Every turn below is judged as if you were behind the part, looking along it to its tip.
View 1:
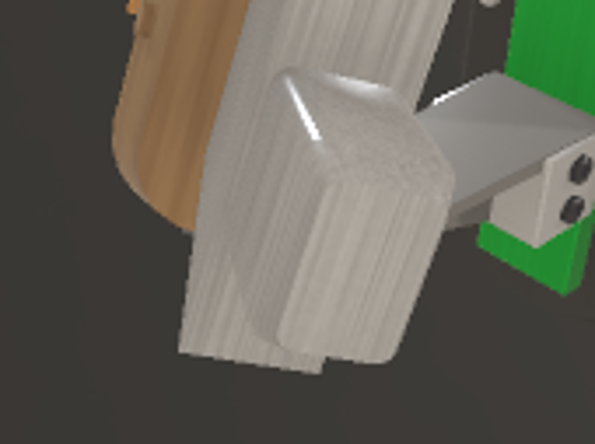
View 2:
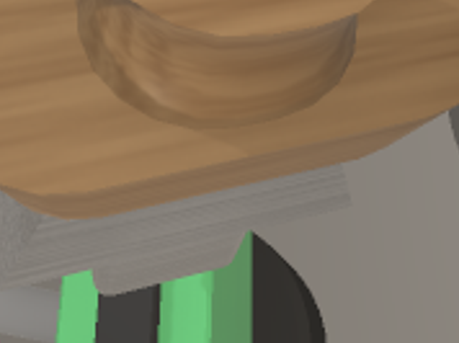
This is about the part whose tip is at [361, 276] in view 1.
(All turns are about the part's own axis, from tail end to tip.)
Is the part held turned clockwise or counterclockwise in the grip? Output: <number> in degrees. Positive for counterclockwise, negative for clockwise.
+16
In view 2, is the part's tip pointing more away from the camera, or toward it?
away
